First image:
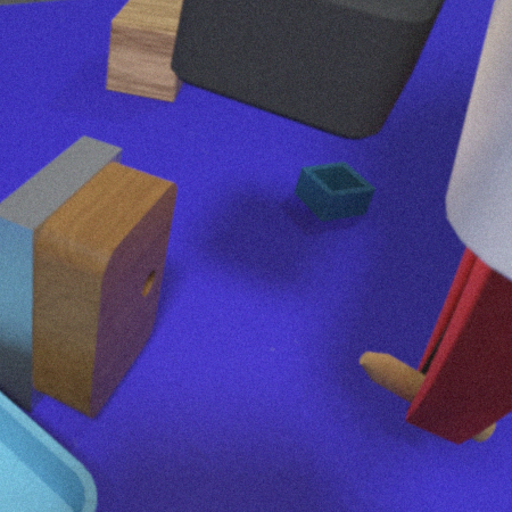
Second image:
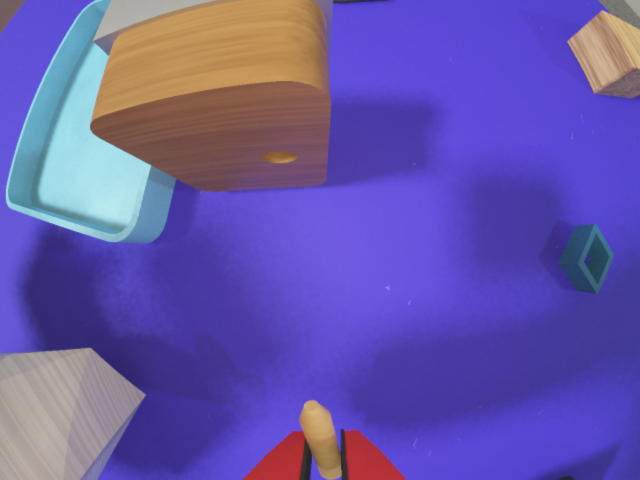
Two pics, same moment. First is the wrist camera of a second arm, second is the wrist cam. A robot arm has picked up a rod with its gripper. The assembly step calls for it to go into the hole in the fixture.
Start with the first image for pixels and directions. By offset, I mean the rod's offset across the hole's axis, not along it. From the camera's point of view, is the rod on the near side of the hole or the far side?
The far side.
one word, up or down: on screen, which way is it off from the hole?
up
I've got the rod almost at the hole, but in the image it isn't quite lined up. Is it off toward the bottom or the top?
top
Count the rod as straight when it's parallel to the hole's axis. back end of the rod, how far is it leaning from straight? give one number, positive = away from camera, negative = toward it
+19°
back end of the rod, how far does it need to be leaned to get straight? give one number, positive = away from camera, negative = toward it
-19°
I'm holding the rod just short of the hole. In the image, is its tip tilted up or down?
Up
